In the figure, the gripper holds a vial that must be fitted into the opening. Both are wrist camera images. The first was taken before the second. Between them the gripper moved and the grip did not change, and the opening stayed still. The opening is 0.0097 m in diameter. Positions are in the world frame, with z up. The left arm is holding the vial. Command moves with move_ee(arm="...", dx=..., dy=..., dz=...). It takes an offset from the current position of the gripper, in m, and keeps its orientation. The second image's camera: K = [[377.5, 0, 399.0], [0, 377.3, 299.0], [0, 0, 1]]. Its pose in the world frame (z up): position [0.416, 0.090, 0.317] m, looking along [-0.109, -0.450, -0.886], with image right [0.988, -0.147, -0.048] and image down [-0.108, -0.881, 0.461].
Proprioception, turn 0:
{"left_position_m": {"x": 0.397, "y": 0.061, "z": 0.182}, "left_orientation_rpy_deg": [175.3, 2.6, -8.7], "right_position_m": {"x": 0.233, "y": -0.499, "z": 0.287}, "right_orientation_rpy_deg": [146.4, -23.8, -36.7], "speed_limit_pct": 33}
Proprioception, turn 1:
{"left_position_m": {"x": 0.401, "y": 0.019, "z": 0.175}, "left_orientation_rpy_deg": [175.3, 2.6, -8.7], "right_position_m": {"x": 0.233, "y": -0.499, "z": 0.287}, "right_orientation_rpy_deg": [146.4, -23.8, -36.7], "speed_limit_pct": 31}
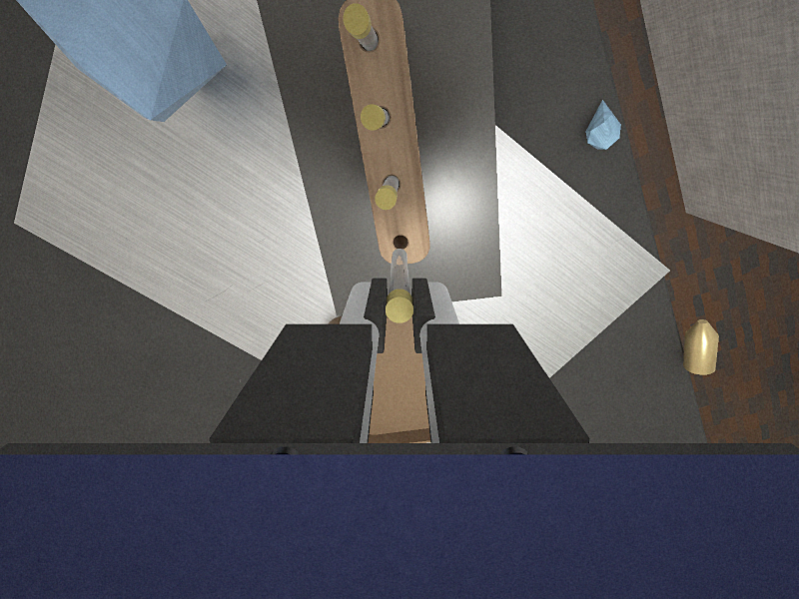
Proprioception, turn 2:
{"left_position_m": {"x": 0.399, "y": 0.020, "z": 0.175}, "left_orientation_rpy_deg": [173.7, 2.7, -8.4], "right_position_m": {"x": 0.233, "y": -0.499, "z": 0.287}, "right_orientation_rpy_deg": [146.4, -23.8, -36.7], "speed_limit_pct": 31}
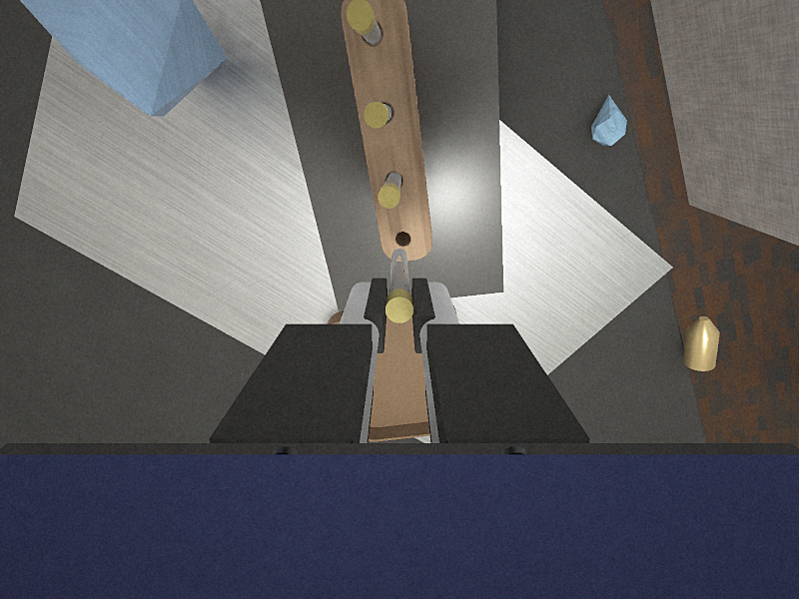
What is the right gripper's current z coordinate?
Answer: 0.287 m

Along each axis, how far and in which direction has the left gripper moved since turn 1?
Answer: {"x": -0.002, "y": 0.001, "z": 0.000}
